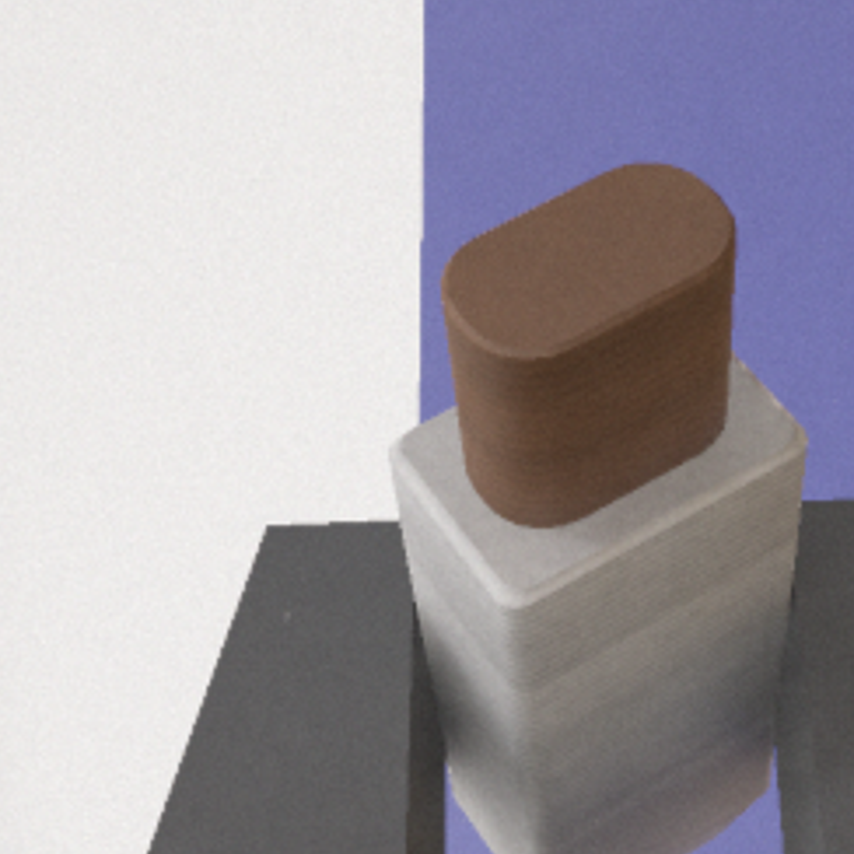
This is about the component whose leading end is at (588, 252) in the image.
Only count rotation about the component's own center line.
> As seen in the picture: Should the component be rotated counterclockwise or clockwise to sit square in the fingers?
Clockwise
